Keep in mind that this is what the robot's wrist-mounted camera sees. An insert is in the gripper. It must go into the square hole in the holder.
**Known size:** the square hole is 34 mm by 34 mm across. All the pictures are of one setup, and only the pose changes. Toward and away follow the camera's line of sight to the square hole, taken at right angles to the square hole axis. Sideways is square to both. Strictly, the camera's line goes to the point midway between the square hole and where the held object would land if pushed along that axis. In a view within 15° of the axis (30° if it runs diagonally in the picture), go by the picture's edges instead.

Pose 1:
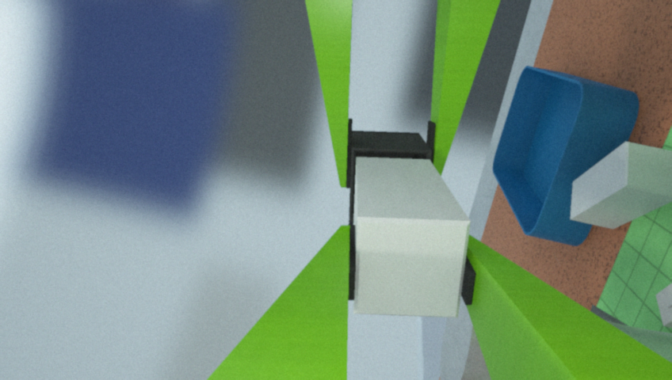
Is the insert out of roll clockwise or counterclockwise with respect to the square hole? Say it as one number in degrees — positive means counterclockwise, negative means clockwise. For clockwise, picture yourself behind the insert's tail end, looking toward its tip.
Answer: 0
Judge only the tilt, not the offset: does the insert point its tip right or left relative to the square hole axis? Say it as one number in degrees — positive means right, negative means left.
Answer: 0
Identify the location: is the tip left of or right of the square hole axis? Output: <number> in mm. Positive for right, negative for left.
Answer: 0.0
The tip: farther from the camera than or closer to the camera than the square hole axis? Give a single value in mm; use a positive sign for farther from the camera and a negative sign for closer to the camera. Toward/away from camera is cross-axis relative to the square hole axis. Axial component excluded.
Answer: 0.0
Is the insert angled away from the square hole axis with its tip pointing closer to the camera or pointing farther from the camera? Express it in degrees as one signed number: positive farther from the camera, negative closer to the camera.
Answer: 0
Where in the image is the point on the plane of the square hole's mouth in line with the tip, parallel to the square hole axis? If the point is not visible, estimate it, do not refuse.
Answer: (389, 187)
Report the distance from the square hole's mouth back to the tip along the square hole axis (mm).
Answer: 7.5 mm

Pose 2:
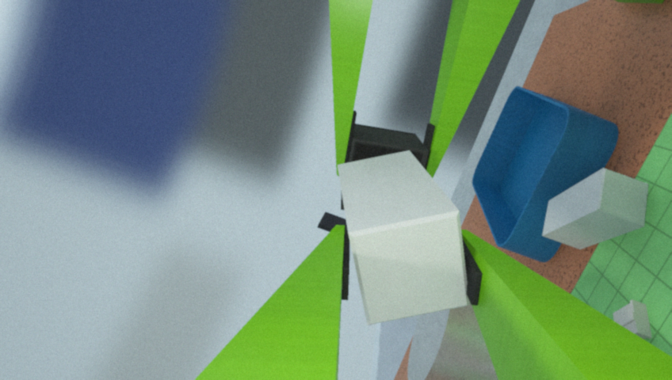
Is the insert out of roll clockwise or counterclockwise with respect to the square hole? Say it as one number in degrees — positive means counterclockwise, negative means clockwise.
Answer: +20
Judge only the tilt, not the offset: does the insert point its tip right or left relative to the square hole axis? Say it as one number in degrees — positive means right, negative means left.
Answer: -3
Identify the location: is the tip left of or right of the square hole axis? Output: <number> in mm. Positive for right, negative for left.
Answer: -3.4
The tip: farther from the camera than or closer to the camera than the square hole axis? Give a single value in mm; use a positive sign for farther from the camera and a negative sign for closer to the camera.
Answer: -1.4
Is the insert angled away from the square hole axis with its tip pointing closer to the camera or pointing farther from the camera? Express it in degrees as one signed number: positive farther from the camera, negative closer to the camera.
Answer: -2
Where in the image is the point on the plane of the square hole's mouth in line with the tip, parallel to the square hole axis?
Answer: (376, 180)
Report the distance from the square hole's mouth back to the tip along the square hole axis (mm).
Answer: 17.2 mm

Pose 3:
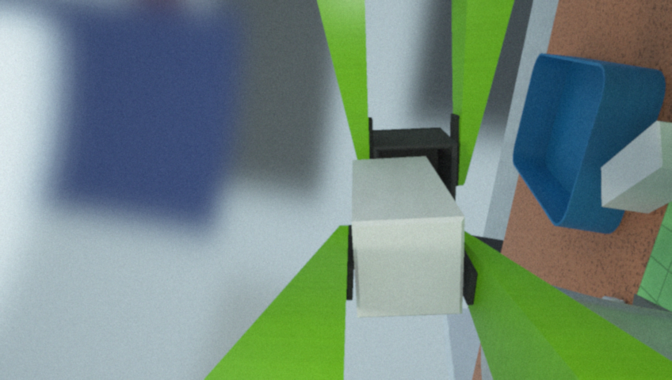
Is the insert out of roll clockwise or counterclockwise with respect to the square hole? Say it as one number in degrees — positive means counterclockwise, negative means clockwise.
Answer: +1
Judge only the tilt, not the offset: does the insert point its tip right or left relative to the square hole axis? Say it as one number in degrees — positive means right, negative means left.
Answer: 0
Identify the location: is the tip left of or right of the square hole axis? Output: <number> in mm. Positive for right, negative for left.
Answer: -12.5
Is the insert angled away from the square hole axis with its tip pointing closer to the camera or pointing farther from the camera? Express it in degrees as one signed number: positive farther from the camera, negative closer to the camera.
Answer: -1
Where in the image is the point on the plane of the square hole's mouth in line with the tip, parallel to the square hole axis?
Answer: (389, 191)
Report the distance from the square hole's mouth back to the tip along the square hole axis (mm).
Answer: 1.2 mm

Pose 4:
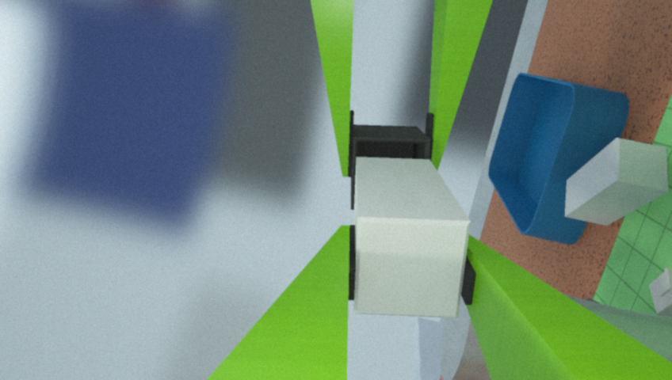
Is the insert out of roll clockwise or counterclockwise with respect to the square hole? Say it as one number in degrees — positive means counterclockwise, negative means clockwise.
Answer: 0
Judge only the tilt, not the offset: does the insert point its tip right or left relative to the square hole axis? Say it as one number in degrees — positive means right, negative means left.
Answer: +1
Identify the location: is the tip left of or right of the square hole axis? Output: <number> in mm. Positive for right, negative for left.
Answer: -2.2
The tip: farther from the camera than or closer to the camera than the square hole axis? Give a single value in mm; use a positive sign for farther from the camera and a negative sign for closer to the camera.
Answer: +3.3
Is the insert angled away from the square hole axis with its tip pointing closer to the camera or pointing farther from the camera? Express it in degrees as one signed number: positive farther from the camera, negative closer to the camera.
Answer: -2
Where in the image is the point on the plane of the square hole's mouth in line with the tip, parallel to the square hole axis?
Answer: (387, 182)
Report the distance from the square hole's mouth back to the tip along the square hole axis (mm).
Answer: 16.6 mm

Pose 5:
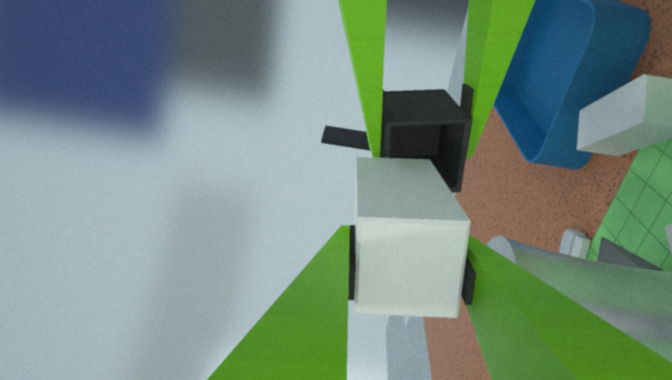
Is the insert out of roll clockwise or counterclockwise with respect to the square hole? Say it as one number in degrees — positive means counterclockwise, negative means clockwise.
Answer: -3
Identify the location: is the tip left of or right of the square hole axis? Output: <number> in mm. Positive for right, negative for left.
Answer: -21.4
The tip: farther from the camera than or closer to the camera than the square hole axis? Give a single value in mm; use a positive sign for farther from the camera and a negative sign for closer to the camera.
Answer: +5.8
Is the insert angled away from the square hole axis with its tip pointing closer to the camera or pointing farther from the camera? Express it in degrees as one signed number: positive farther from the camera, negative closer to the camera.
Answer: +13
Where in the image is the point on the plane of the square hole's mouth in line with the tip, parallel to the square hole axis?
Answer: (388, 185)
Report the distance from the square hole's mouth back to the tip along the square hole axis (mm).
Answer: 5.9 mm

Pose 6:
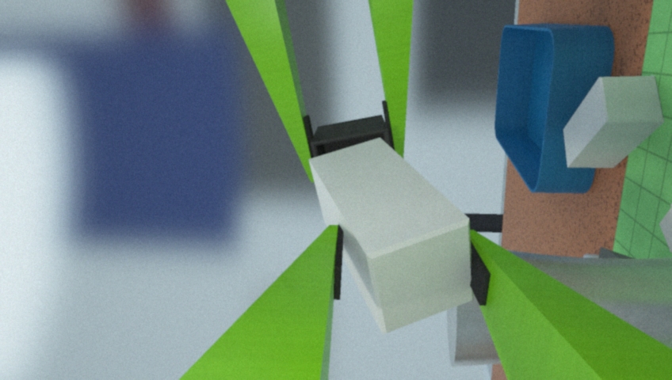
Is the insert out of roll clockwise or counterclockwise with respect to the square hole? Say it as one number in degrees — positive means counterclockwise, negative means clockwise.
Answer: +1
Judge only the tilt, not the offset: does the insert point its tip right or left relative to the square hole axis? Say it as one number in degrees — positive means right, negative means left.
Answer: -18
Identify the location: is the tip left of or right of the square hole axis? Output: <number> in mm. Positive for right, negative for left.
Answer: -2.4
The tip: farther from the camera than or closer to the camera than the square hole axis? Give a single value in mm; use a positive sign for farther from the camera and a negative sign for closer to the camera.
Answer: -1.4
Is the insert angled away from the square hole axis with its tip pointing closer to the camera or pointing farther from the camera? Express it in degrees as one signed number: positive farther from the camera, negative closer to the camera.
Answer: -9
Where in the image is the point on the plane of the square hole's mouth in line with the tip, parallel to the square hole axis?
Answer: (350, 169)
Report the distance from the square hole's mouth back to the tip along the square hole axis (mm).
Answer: 17.7 mm

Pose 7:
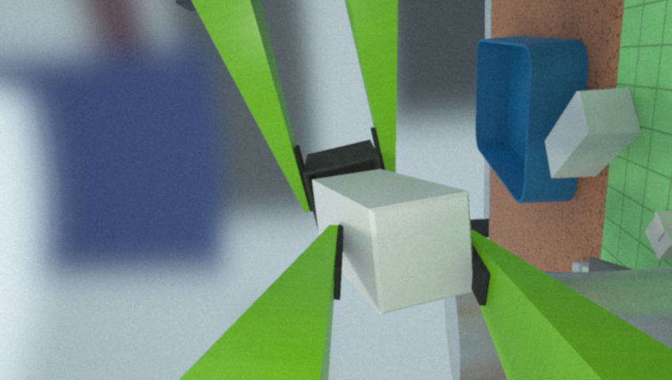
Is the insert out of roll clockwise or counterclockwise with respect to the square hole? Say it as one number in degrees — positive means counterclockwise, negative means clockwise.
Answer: -8
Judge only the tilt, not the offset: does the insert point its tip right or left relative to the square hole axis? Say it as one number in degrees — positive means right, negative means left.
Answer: -16
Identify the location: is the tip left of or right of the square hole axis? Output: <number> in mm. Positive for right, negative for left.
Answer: 0.0
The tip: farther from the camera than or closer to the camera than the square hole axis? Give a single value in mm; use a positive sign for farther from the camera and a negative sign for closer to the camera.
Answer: -0.1
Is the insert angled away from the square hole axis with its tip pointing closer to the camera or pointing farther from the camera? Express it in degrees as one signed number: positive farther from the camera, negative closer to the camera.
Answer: +6
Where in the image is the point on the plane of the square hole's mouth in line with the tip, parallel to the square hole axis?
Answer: (349, 200)
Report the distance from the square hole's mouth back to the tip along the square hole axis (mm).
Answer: 13.3 mm

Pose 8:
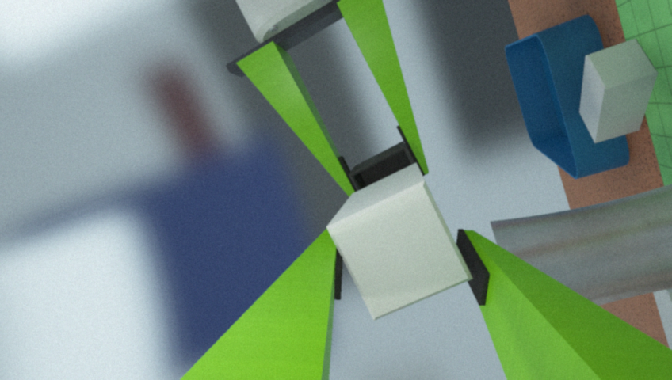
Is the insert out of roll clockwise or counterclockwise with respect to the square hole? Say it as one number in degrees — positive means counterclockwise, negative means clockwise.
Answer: -1
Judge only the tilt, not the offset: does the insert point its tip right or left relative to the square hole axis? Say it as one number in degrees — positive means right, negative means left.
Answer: +2
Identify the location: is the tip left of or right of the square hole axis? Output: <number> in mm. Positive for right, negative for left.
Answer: +3.5
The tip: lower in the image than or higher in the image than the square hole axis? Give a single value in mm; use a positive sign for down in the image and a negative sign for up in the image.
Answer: +1.6
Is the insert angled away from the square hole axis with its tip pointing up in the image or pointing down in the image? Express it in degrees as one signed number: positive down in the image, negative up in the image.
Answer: +2
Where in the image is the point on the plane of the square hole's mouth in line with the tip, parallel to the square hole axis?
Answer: (397, 190)
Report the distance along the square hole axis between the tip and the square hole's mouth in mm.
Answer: Unclear when looking along the axis: about 40 to 68 mm. A look from the side would settle it.
